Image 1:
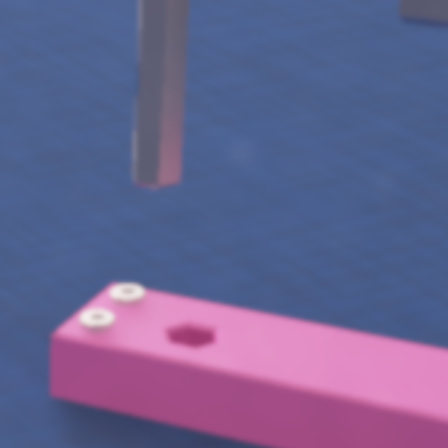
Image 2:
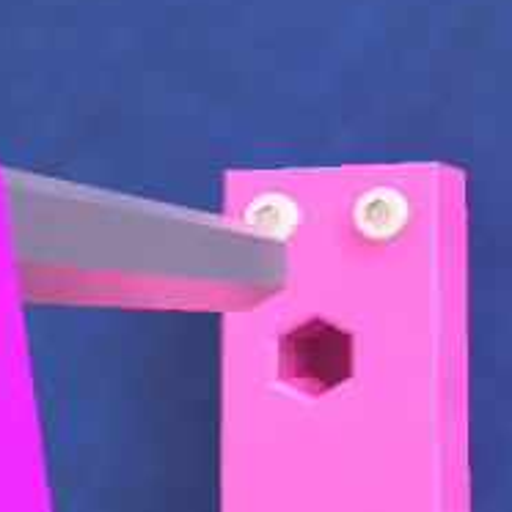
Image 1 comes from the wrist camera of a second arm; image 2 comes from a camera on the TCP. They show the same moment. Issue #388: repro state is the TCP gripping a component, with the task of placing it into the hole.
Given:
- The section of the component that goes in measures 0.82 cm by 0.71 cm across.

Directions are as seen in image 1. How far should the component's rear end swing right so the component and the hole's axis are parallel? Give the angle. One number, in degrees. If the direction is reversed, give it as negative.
0
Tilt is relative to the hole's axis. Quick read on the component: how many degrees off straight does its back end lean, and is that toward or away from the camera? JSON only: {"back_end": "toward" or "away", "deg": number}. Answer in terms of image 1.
{"back_end": "away", "deg": 4}
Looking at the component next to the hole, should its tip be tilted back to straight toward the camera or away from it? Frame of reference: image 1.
Its tip should be tilted back away from the camera.
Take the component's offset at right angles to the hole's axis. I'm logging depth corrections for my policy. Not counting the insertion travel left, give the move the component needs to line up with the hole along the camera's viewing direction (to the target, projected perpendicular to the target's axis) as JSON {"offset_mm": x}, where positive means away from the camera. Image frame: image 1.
{"offset_mm": -7}
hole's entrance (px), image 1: (192, 334)
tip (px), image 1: (155, 181)
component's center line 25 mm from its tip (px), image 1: (163, 20)
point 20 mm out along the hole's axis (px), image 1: (199, 217)
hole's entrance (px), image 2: (312, 358)
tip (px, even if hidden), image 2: (247, 267)
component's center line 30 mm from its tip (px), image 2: (79, 244)
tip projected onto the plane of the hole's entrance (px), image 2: (344, 272)
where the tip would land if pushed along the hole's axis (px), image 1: (150, 316)
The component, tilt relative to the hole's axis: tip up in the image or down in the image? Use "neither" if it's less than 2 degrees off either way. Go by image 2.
neither
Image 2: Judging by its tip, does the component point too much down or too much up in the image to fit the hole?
down
